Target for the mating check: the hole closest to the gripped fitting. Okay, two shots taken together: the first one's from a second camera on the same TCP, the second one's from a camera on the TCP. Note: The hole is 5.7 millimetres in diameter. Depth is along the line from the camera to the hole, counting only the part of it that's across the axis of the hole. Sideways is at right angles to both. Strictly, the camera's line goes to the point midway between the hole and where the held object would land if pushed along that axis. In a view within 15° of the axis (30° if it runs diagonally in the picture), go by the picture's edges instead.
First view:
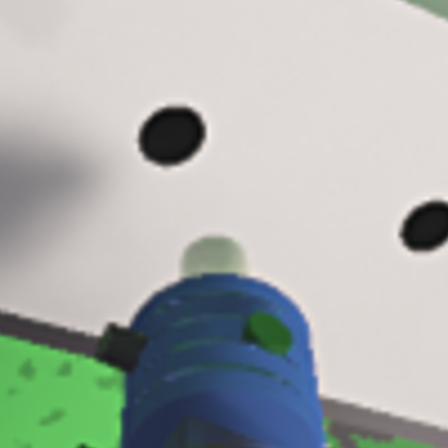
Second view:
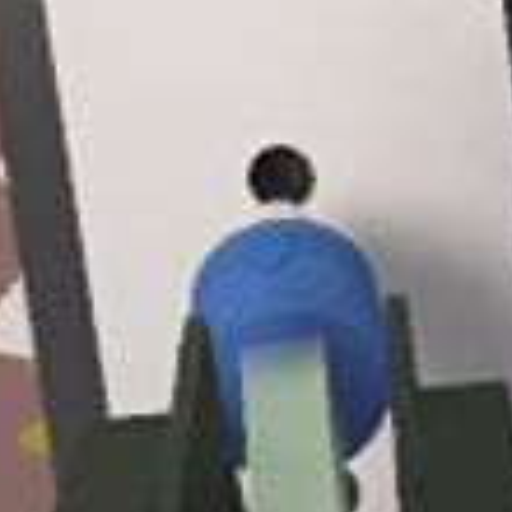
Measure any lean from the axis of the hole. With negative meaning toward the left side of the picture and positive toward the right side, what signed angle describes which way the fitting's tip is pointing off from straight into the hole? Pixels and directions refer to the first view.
+15°
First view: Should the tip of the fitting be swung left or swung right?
It should be swung left.
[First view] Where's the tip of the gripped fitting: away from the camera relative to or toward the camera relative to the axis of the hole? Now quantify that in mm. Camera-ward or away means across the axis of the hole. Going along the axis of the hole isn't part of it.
away, 1.6 mm
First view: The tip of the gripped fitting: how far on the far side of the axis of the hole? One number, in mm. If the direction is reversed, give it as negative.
1.6
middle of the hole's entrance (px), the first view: (172, 136)
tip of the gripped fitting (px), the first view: (214, 262)
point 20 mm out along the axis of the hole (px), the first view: (243, 271)
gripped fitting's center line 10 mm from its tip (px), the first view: (218, 355)
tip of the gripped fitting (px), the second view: (278, 233)
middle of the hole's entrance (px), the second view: (281, 178)
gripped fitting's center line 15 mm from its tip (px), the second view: (288, 354)
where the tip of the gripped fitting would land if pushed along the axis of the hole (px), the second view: (305, 172)
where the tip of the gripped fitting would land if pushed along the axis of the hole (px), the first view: (163, 158)
